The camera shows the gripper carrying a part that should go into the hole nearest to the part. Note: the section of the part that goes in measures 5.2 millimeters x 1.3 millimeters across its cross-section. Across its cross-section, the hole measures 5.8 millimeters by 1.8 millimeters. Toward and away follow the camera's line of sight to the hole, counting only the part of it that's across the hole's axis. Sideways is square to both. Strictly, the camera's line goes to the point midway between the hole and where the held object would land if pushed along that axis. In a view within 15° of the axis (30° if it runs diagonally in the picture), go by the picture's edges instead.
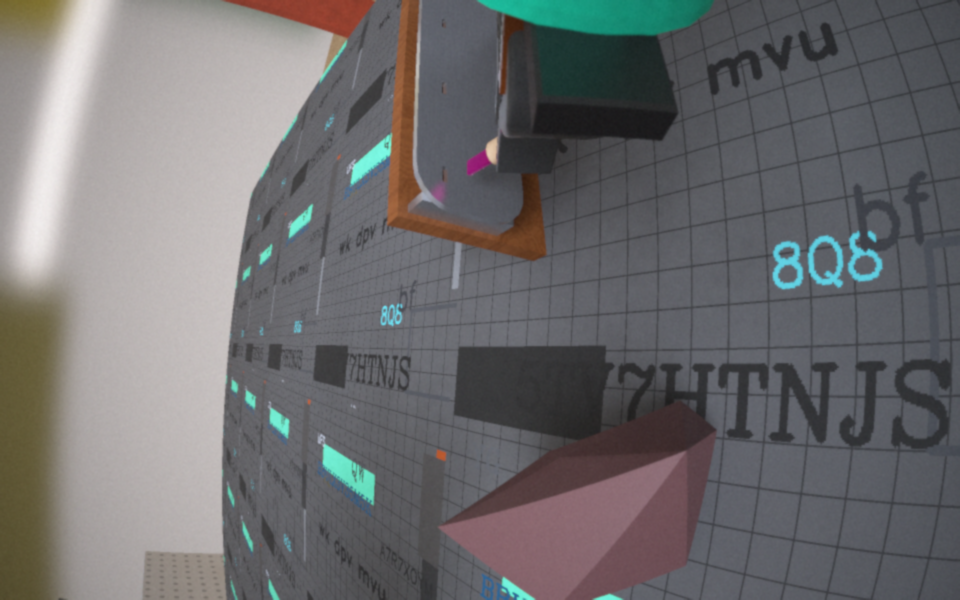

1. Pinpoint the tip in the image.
(468, 168)
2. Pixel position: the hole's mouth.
(445, 174)
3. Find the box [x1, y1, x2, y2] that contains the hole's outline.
[442, 165, 447, 182]
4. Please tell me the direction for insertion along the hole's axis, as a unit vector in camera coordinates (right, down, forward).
[-0.58, 0.26, 0.77]
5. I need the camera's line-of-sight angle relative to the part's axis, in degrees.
48
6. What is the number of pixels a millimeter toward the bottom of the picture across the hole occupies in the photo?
3.2
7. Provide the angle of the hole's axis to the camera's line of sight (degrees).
45
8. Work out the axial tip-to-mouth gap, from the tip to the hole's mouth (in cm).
0.69
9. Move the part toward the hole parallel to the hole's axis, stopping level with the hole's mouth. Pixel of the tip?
(456, 178)
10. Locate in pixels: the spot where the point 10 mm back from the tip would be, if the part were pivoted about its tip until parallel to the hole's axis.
(488, 152)
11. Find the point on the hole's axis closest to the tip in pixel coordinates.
(457, 163)
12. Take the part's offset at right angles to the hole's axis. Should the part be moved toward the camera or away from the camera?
toward the camera
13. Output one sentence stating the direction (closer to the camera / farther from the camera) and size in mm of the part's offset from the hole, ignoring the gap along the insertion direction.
The part is 2.4 mm farther from the camera.
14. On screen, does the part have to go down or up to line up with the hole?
Up
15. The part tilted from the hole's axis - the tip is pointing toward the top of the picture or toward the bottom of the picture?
Up
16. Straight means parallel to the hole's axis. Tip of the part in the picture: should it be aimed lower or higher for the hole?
lower
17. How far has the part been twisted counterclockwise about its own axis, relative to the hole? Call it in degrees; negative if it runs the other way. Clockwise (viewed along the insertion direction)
0
